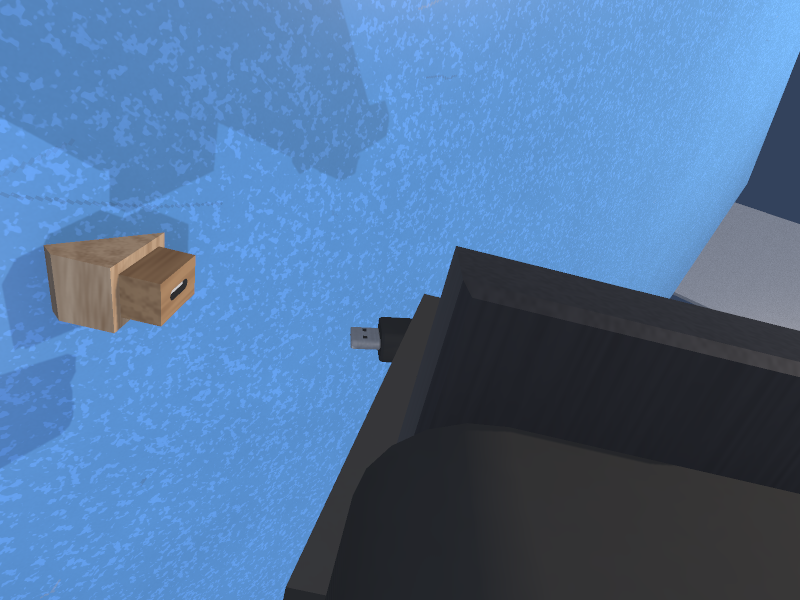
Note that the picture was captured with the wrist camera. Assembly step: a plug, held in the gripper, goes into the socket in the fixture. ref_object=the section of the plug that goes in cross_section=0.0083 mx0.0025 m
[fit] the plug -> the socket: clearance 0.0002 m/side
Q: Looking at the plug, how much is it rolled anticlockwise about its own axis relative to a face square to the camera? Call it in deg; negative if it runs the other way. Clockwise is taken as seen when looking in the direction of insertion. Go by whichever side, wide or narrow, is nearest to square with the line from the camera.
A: 29
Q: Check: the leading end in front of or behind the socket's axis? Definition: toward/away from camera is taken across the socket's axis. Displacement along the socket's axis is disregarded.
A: In front
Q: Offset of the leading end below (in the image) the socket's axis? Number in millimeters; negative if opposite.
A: 1.8
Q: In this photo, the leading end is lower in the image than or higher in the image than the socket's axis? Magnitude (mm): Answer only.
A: Lower, 1.8 mm
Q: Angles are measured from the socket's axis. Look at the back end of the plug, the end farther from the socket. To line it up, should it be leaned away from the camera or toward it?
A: Toward it
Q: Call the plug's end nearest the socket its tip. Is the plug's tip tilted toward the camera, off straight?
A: Yes.
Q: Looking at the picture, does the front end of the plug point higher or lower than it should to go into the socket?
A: lower
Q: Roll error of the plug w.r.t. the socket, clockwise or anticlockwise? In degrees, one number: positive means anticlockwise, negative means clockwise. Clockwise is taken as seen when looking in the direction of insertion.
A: -5
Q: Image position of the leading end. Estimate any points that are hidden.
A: (350, 337)
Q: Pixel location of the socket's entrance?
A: (179, 289)
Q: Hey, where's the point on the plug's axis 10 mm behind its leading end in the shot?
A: (391, 339)
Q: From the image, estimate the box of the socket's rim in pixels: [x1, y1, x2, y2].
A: [170, 278, 187, 300]
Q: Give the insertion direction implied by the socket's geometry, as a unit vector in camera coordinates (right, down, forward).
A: [-0.97, -0.23, -0.05]
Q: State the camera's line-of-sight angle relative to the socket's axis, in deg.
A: 68°
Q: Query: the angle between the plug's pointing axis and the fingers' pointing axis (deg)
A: 99°
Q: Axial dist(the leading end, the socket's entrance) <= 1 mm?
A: No
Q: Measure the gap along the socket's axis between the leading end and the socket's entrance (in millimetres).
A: 43.7 mm
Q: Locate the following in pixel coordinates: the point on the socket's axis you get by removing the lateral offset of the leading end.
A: (352, 330)
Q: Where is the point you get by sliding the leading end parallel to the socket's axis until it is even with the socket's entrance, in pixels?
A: (172, 295)
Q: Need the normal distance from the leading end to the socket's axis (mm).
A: 3.2 mm
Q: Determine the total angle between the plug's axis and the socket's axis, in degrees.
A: 12°
